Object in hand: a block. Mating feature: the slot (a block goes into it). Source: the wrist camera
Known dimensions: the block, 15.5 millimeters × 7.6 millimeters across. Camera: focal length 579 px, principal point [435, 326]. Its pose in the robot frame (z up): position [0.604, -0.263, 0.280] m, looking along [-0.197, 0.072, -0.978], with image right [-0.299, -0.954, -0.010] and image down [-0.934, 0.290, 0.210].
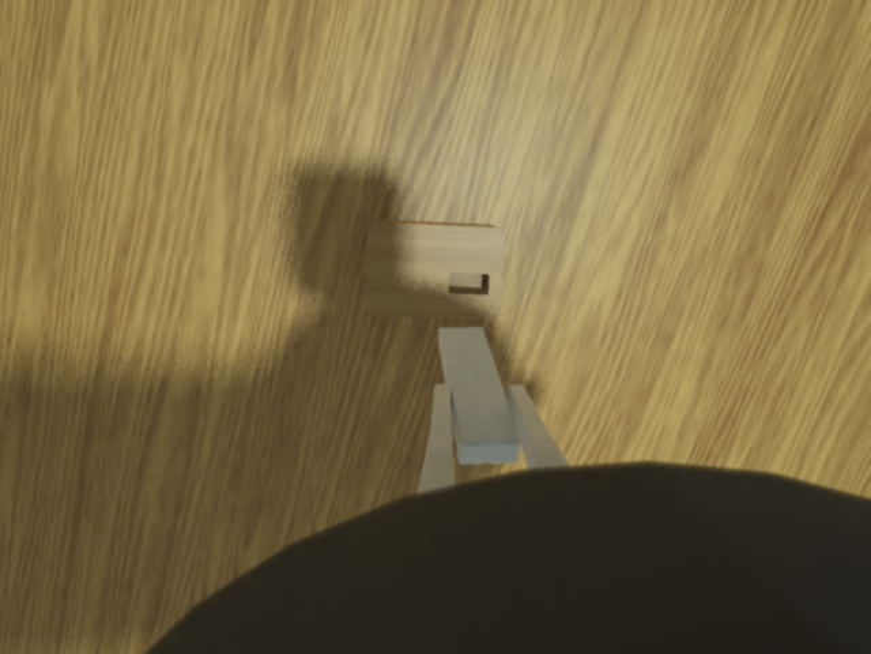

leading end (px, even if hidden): [460, 335]
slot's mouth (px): [469, 283]
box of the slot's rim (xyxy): [448, 272, 489, 295]
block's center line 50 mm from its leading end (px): [481, 418]
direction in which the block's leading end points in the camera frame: [-0.08, -0.45, 0.89]
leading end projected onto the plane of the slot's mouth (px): [457, 313]
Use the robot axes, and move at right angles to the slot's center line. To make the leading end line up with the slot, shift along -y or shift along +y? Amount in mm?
-y, 8.5 mm
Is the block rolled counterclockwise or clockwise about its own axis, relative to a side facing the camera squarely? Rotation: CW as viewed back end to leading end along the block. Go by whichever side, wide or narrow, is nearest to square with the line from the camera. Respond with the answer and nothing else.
clockwise
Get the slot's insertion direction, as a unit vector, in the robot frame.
[0.00, 0.00, -1.00]
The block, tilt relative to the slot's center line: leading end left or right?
left
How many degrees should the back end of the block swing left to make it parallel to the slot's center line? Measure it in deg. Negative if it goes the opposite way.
5
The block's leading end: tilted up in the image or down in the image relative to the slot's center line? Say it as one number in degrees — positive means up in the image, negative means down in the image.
15
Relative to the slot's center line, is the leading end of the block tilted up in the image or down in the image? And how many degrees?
up, 15°
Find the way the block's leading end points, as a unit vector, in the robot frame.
[0.27, 0.01, -0.96]
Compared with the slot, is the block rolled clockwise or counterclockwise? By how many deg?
counterclockwise, 2°
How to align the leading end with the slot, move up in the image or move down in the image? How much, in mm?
up, 12.9 mm
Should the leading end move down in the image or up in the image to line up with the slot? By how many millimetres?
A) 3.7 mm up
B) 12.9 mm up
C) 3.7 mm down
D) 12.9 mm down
B
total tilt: 16°
